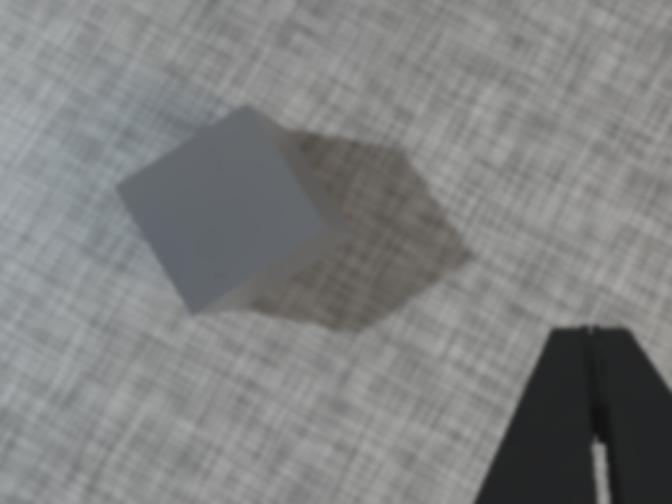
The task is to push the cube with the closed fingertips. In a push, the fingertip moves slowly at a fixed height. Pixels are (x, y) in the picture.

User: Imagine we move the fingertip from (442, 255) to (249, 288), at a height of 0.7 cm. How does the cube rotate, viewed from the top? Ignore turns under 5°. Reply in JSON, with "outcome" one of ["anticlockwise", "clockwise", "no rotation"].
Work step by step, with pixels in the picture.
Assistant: In the picture, it goes mostly left.
The center of mass is at (244, 212). Projected to the push's height, it's at (256, 215).
The push's line passes below the center of mass.
Pushing left, below the center of mass, turns it clockwise.
Answer: {"outcome": "clockwise"}
